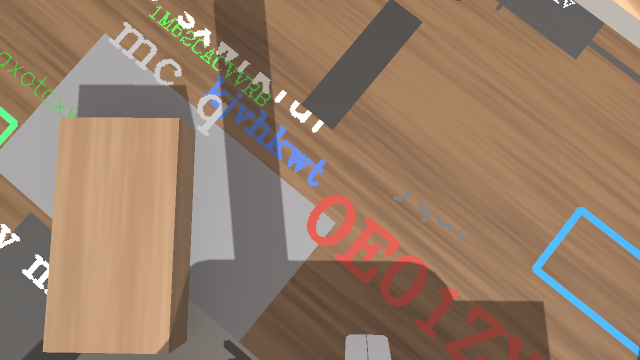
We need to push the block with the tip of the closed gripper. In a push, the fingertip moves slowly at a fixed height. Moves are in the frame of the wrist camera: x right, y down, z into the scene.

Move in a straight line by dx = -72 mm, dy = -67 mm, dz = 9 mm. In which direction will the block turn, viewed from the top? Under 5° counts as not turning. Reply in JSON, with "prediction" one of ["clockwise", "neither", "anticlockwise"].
{"prediction": "anticlockwise"}
